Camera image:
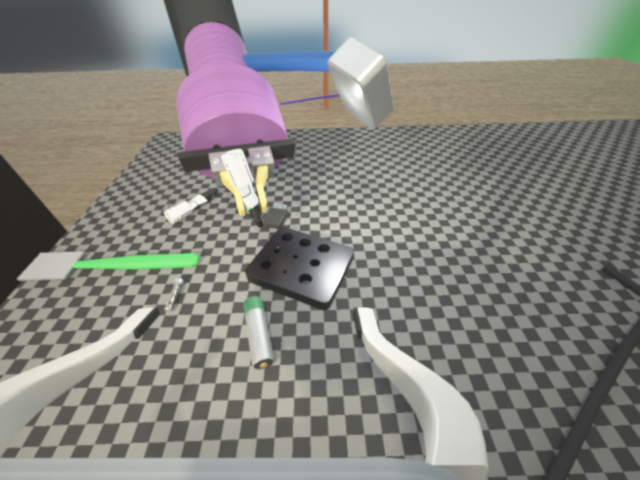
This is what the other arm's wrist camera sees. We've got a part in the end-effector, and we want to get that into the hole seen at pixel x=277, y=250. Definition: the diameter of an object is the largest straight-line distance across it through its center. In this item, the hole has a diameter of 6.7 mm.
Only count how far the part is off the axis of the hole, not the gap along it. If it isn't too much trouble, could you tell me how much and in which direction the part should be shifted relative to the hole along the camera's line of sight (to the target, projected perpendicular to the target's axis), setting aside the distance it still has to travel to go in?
4.5 mm toward the camera
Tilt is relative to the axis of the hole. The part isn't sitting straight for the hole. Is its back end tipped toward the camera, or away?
Away
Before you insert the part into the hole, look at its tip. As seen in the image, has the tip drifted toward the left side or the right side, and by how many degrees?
The right side, 8 degrees
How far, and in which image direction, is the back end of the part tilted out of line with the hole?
8° to the left
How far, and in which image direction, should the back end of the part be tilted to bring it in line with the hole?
8° to the right
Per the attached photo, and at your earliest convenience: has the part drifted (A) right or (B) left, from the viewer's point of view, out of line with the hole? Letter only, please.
B
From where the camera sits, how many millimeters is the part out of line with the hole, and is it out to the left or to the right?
9.5 mm, to the left
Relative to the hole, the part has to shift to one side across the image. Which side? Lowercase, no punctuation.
right
